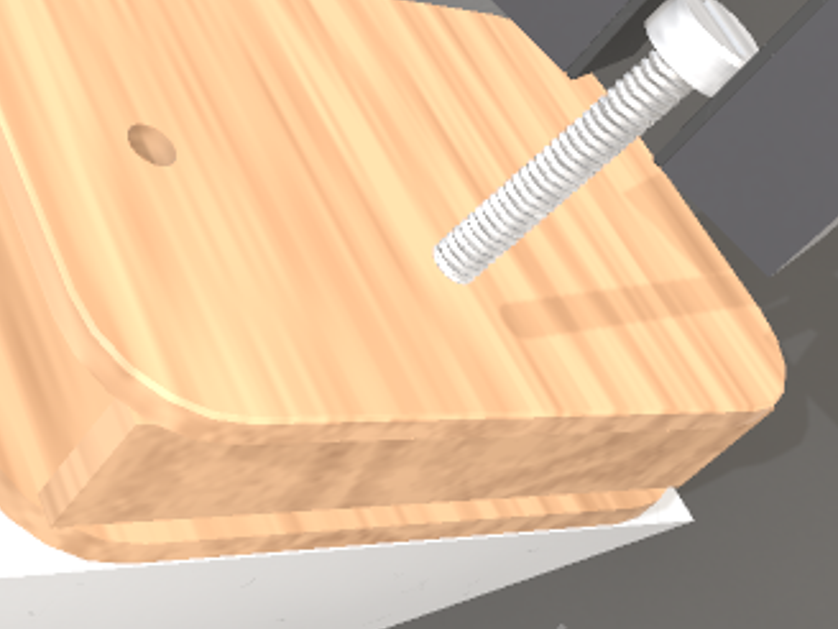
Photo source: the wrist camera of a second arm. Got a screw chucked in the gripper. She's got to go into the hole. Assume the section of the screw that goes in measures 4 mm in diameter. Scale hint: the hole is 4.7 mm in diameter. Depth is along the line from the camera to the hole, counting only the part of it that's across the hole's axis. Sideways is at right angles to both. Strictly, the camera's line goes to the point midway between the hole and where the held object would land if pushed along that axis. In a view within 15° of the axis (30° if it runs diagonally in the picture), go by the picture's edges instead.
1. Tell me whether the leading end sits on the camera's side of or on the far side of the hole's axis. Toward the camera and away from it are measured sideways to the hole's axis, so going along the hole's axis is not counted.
camera's side

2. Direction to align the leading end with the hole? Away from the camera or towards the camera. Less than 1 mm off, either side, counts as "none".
away

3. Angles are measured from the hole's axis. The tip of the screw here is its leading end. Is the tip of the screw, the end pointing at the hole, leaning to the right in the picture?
No

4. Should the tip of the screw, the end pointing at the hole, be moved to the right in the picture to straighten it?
Yes

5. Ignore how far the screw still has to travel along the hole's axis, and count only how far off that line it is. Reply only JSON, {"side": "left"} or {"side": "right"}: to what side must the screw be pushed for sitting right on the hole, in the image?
{"side": "left"}

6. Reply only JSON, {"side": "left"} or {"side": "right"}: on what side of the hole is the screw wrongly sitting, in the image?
{"side": "right"}
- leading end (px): x=450, y=265
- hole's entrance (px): x=152, y=145
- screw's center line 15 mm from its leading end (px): x=589, y=143
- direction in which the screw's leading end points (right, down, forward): [-0.54, 0.62, 0.56]
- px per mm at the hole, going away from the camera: 7.0
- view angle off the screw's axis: 62 degrees
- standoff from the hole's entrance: 10.7 mm
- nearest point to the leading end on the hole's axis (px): x=216, y=56
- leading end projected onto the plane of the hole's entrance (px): x=373, y=347
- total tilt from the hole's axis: 6 degrees
